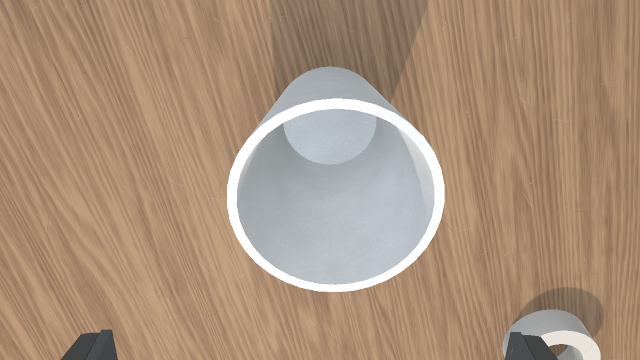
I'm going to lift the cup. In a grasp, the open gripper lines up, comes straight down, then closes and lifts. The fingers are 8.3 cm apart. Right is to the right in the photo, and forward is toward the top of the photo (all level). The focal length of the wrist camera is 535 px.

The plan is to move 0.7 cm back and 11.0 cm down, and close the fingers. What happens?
A finger hits the cup on the way in.

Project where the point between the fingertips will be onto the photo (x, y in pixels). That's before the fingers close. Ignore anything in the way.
(313, 170)

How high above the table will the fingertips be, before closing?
6.3 cm

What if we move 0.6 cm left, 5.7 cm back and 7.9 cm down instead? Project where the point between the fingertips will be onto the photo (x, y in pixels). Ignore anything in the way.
(299, 317)

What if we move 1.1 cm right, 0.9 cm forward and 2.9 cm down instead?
(355, 241)

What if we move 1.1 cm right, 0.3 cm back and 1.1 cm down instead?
(361, 328)

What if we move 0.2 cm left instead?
(301, 350)

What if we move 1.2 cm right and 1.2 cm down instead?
(362, 315)
